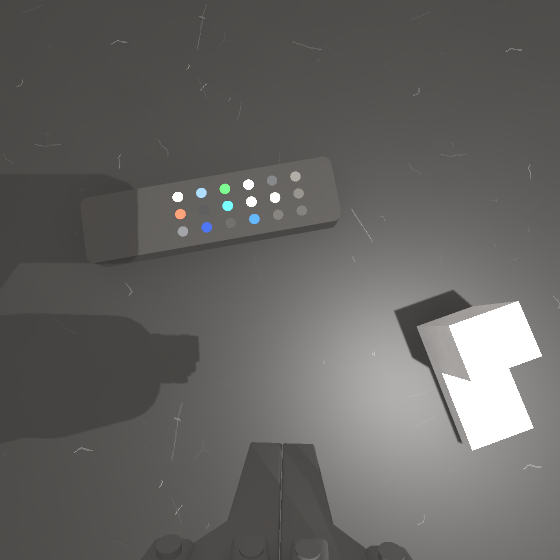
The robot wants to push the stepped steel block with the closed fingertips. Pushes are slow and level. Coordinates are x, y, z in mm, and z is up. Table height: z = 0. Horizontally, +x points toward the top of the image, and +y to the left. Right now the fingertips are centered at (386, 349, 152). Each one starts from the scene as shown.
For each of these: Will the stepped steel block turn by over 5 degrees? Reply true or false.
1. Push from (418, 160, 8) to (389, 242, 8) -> true
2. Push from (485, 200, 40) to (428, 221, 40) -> false
